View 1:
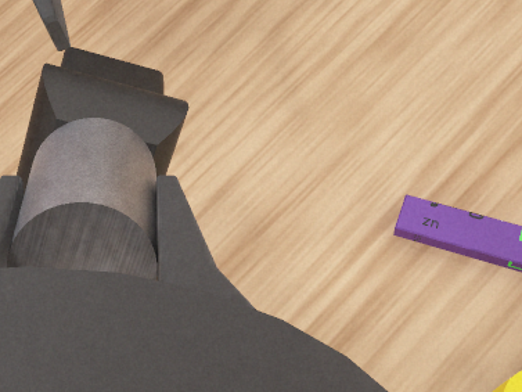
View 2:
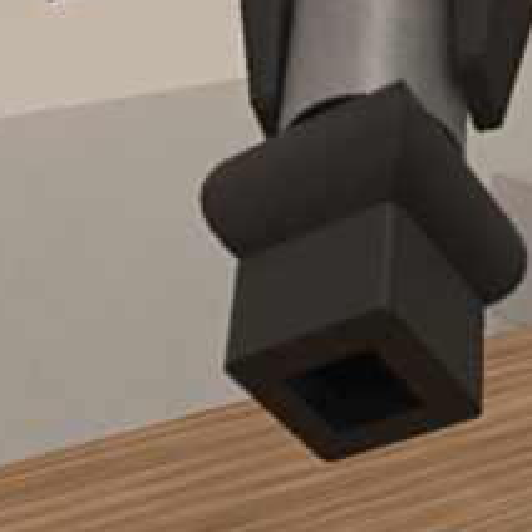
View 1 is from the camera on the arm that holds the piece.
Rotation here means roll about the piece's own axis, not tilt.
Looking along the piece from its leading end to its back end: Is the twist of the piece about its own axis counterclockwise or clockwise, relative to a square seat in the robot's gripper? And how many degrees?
Counterclockwise, 16.0°
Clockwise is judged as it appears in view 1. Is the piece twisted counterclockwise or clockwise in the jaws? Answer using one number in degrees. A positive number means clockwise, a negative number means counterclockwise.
16.0
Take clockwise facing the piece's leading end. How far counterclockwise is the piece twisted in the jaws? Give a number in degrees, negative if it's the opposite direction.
16.0
